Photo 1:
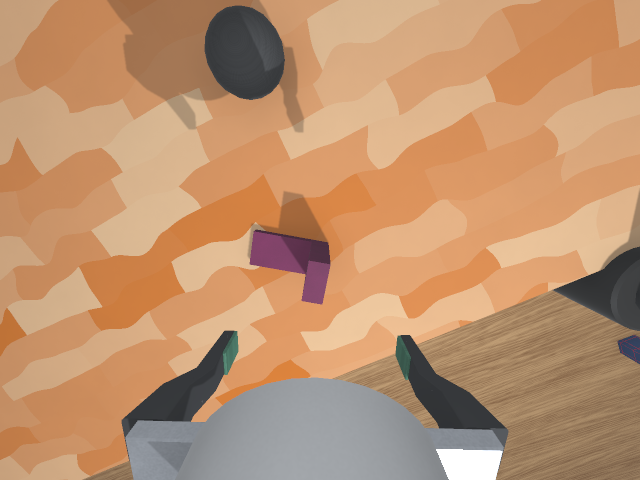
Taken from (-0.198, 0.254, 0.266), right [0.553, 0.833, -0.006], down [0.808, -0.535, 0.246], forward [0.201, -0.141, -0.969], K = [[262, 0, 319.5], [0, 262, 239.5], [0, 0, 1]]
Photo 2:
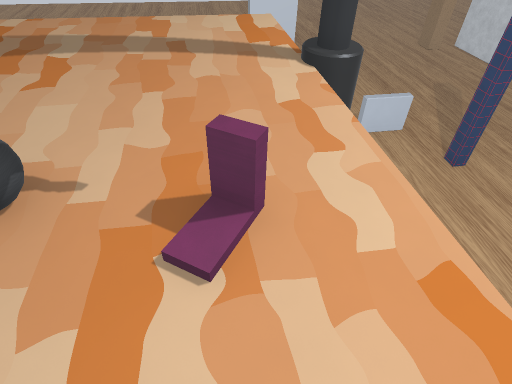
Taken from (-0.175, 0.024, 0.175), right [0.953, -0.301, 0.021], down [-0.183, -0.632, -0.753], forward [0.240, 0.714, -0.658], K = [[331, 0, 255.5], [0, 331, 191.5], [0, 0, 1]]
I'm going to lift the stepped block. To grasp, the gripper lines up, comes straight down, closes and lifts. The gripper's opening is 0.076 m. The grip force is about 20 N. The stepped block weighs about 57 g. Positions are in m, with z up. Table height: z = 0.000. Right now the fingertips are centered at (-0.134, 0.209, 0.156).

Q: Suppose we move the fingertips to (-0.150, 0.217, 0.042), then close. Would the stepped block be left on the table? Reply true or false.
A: true

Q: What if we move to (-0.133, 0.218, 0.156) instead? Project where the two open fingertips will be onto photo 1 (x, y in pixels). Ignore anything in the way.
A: (253, 332) and (413, 336)

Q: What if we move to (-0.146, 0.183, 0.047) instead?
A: (244, 269) and (330, 271)

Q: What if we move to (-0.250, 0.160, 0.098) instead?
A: (91, 185) and (212, 189)

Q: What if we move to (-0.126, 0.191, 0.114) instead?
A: (243, 322) and (360, 325)

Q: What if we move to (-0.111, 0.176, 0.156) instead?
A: (215, 402) and (362, 406)

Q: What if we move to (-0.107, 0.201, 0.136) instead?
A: (266, 359) and (398, 363)

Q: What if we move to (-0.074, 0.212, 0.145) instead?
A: (313, 402) and (447, 406)

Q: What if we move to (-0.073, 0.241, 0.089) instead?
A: (348, 324) and (448, 327)
